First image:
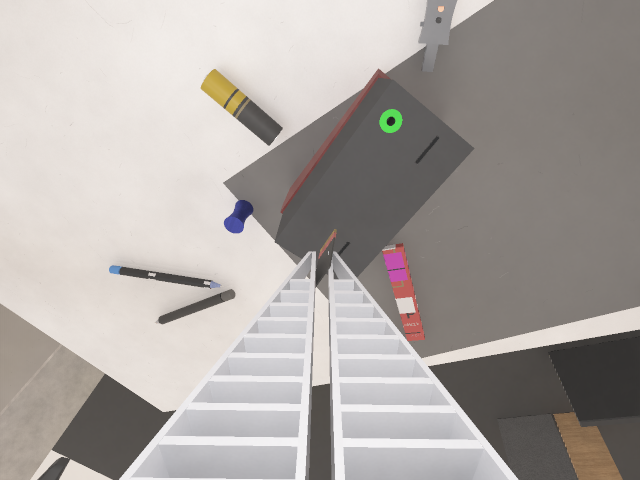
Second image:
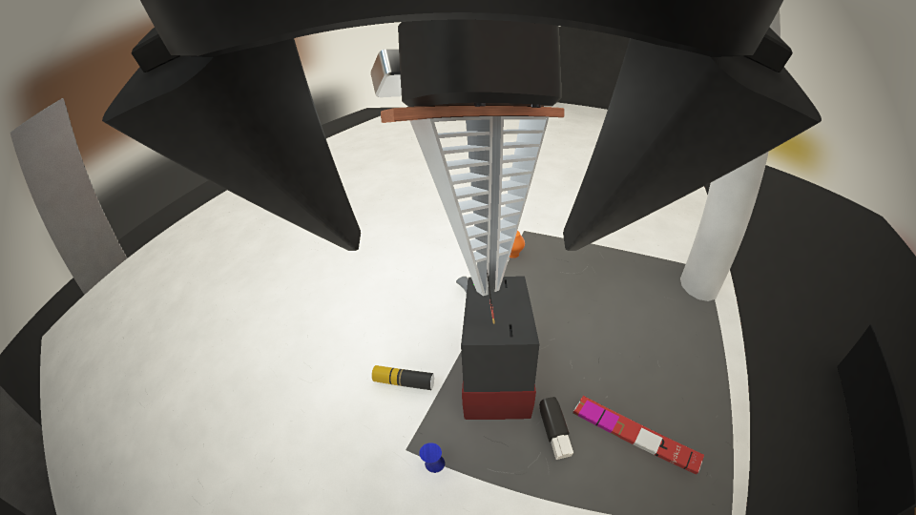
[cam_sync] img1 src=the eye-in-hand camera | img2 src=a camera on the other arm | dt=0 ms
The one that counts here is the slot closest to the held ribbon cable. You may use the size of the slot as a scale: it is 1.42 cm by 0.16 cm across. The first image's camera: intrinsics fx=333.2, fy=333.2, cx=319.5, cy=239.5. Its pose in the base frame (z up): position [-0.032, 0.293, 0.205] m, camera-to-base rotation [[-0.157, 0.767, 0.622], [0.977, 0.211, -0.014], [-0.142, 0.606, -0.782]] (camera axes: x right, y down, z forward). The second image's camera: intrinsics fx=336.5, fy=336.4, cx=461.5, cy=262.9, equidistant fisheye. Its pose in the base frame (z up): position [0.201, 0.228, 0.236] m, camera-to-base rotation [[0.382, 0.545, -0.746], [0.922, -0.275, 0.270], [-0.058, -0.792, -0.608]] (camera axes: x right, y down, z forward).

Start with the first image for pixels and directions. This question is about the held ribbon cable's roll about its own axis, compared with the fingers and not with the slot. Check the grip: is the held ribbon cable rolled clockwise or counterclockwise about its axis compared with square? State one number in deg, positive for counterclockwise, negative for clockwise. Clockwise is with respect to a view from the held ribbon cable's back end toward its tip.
-31
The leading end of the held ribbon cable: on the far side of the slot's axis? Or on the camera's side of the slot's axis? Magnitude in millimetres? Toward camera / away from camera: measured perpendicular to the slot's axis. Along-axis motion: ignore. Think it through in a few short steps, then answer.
The first image: tip at (328, 240), slot at (340, 252)
The second image: tip at (493, 317), slot at (510, 330)
Let g be the gap along the axis, d the offset away from the first image's camera, and s the offset to the right in the first image
s ≈ -5.7 mm
In the first image it looks -6.5 mm out along the axis: 0.49 g + 0.87 d + 0.03 s = -6.5
In the second image it looks 7.8 mm out along the axis: 0.81 g - 0.42 d + 0.41 s = 7.8
Solving: g = 6.8 mm, d = -11.1 mm
Answer: 11.1 mm to the camera's side
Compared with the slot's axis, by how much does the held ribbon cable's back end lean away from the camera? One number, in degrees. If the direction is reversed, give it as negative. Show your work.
If it were straight, the held ribbon cable would be seen about 27° from end-on
It's seen about 24° from end-on
Its back end leans 27 - 24 = 3° towards the camera, so its tip points away from the camera
Answer: -3
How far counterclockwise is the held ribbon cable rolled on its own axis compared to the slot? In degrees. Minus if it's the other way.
4
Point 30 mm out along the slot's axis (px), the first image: (343, 285)
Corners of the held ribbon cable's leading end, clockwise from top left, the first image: (334, 228), (336, 229), (322, 251), (320, 250)
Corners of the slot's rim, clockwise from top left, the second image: (509, 324), (511, 324), (512, 337), (510, 337)
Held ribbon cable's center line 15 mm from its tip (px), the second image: (490, 297)
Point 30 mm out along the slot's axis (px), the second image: (512, 289)
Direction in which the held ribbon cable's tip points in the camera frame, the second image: [0.15, 0.90, 0.41]
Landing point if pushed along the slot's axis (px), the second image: (493, 326)
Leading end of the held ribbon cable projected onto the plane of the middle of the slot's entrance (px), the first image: (328, 234)
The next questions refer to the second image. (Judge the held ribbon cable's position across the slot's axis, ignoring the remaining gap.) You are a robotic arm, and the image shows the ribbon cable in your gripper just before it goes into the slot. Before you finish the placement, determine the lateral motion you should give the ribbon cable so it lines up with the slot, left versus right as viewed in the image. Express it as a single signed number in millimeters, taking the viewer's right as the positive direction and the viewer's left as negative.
+11.7 mm
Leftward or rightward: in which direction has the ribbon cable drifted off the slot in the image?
Leftward
